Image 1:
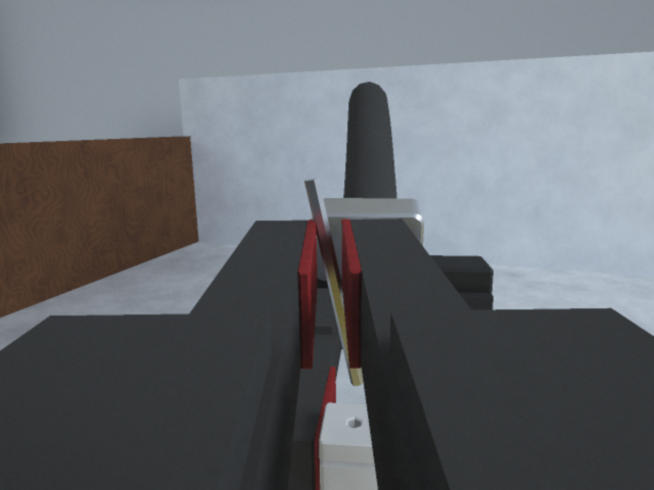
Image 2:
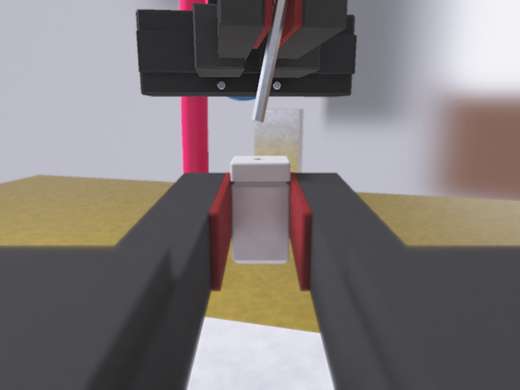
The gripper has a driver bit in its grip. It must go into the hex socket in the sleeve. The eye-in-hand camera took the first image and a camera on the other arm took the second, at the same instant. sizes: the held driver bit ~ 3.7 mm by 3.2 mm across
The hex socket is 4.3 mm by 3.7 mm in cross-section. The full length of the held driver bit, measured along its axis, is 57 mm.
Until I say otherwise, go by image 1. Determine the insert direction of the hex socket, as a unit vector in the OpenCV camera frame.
[0.02, 0.97, 0.25]
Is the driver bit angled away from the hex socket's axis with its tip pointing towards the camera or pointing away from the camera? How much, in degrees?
1 degree towards
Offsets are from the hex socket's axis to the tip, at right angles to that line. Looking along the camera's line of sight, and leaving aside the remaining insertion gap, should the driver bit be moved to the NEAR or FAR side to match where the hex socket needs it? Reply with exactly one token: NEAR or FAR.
NEAR
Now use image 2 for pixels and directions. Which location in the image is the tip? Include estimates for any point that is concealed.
(257, 121)
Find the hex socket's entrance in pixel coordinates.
(260, 159)
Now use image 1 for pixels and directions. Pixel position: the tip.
(357, 383)
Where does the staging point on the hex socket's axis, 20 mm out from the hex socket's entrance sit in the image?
(354, 356)
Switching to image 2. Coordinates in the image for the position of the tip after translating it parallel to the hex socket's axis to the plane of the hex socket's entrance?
(257, 159)
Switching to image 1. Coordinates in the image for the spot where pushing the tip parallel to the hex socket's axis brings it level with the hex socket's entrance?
(357, 420)
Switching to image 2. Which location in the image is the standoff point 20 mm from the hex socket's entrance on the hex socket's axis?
(260, 92)
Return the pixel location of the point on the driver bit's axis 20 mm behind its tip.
(271, 53)
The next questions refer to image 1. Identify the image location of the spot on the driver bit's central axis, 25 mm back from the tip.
(338, 298)
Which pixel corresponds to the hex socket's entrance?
(354, 422)
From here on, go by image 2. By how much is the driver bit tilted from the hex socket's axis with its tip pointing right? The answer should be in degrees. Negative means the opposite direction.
-12
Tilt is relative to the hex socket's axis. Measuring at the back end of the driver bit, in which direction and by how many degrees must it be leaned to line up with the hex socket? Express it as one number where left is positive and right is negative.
+12°
